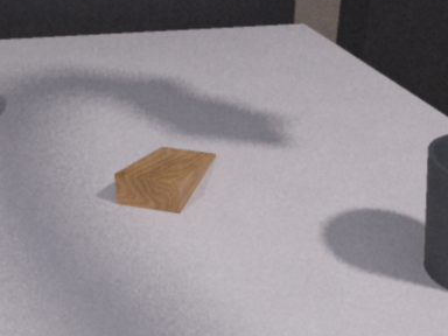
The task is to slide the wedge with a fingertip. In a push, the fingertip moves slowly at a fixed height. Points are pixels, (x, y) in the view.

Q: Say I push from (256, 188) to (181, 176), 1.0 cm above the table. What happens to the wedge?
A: It slides along with almost no turn.
